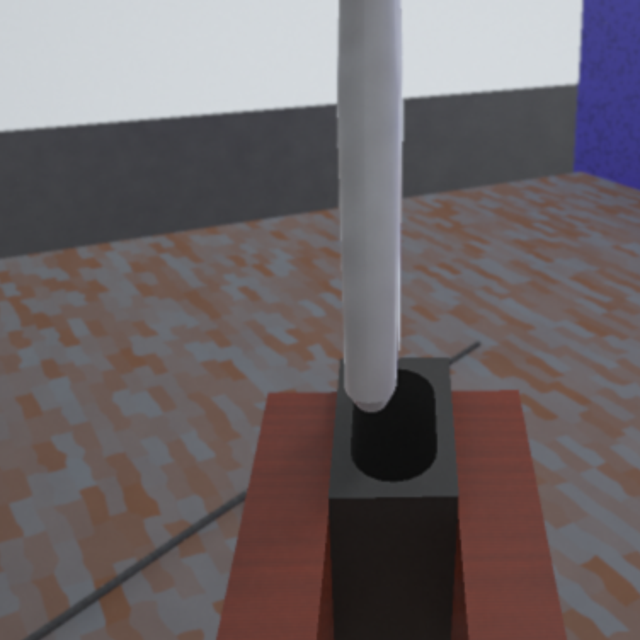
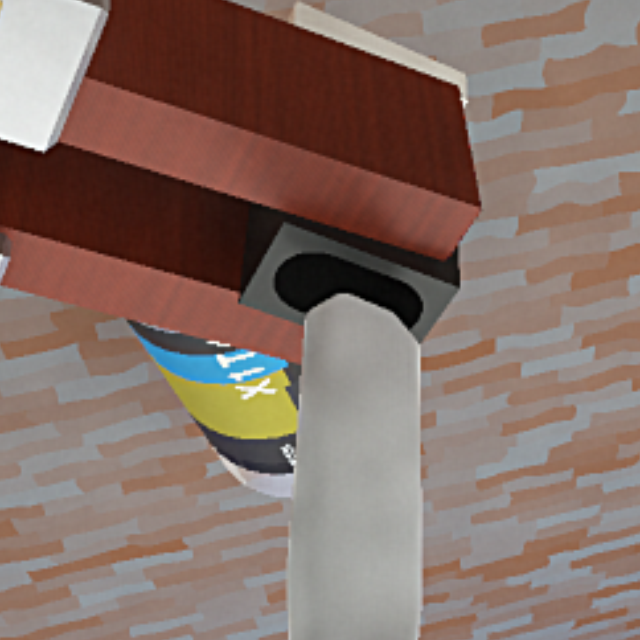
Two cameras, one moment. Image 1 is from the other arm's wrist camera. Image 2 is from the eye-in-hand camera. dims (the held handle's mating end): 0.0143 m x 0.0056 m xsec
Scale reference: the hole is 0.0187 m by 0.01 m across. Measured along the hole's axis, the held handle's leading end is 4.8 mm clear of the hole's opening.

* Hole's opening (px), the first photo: x=394, y=421
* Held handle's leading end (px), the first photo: x=373, y=385
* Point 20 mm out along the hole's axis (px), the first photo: x=395, y=284
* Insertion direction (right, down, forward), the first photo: [-0.04, 0.87, 0.48]
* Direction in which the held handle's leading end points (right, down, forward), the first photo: [-0.04, 0.87, 0.49]
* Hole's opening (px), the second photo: x=349, y=295
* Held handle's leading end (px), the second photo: x=363, y=312
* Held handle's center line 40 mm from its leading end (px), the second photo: x=354, y=593
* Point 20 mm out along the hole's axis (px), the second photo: x=344, y=418
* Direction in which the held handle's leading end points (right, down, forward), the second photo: [-0.03, -0.72, 0.70]
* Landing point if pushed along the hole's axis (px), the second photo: x=364, y=284
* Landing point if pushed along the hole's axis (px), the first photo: x=373, y=416
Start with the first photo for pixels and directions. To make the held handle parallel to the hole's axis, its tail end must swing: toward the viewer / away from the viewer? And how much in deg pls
0°
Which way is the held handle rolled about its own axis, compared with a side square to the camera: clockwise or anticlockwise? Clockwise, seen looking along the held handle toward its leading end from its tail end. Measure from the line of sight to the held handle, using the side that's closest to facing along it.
Clockwise
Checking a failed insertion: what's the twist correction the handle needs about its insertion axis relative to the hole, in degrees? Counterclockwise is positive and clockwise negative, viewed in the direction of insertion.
3°
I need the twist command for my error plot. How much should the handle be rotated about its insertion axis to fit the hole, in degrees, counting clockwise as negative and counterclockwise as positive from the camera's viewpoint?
3°
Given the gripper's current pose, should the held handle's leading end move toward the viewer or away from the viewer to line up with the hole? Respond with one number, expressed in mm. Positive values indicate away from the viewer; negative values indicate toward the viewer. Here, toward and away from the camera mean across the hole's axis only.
-1
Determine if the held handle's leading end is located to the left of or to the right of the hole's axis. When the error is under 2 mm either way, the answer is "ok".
Left
